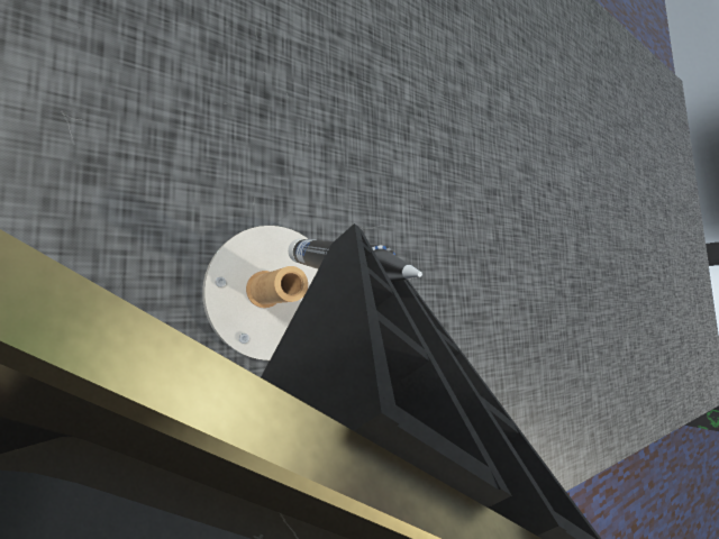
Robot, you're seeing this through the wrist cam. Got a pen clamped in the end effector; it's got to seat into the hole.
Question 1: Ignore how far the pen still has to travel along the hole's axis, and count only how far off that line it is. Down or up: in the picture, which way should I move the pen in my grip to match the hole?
down
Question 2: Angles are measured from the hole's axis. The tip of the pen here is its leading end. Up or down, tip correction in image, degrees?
Down 9.5°
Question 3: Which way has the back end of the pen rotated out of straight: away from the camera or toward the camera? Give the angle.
Toward the camera, 11.7°
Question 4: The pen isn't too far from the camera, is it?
No, it isn't.
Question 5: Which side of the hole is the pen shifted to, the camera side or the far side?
The camera side, 3 mm.
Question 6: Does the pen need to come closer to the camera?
No.
